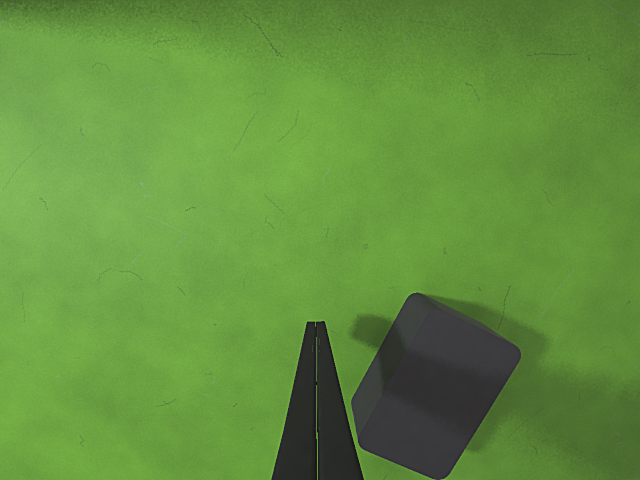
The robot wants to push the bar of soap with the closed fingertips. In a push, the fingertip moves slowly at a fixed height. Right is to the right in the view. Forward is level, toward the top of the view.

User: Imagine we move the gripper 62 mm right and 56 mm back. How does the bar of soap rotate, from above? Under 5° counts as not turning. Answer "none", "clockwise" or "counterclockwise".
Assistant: counterclockwise

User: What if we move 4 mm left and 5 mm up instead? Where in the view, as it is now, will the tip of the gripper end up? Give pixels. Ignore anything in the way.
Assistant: (307, 336)
